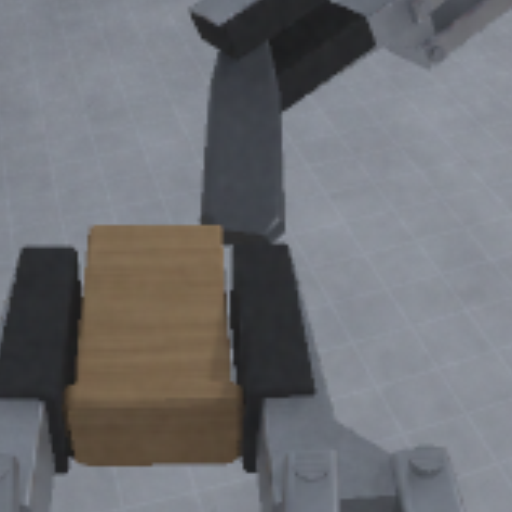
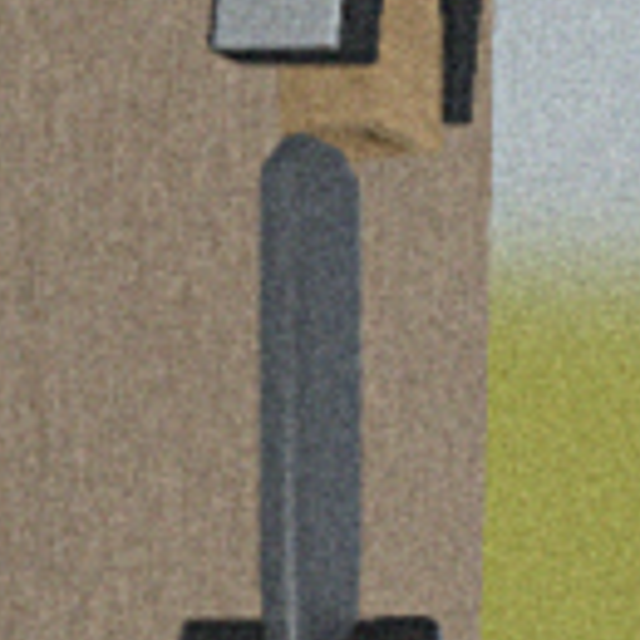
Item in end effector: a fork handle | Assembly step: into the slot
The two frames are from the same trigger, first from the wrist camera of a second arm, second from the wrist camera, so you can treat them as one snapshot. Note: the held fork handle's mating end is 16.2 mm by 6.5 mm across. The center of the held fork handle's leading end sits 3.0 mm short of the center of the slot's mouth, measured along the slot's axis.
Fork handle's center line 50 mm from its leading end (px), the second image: (311, 582)
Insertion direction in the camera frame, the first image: [0.03, 0.57, -0.82]
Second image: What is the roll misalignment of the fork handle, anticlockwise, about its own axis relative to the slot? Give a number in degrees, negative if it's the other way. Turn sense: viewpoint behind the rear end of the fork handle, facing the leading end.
8
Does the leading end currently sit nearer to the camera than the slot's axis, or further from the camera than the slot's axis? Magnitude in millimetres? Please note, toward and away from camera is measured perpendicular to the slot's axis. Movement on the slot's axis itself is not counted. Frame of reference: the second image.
Nearer, 15 mm
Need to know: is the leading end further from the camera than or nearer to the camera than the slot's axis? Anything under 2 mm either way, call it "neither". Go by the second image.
Nearer
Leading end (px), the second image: (311, 144)
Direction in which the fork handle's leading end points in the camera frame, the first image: [-0.04, 0.58, -0.81]
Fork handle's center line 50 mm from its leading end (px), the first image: (244, 87)
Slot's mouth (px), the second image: (363, 143)
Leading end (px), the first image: (242, 240)
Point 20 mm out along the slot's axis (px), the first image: (156, 182)
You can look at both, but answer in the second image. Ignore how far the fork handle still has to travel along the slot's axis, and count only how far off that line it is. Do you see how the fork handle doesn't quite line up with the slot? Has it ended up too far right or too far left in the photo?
It's ended up too far left.
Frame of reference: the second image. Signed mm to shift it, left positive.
-6 mm
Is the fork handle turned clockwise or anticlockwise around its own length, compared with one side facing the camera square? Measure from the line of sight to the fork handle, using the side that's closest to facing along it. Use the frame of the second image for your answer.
Anticlockwise
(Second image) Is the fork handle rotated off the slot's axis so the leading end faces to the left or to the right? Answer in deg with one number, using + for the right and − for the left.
1
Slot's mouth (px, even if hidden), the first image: (155, 252)
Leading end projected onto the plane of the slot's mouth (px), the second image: (311, 118)
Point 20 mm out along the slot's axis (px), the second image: (365, 300)
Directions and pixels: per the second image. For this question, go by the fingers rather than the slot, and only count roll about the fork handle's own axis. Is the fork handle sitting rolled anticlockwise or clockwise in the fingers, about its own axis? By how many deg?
Anticlockwise, 30 degrees
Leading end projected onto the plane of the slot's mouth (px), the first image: (243, 251)
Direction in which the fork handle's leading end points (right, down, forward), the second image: [0.00, -1.00, 0.08]
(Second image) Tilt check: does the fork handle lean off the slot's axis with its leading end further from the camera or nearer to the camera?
Further
